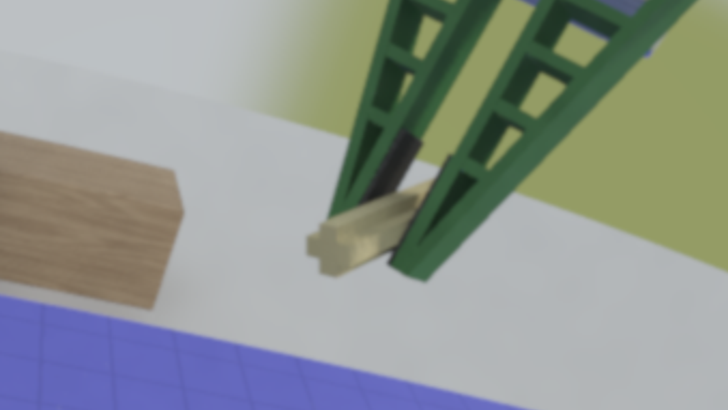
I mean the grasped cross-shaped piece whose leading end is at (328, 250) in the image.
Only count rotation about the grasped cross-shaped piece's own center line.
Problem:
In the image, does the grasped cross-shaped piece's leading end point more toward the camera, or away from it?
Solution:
Toward

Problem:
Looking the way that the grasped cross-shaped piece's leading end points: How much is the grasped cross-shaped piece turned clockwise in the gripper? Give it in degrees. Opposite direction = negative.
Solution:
18.4

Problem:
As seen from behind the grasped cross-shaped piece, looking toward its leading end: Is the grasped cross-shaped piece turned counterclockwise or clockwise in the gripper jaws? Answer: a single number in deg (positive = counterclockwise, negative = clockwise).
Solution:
-18.4
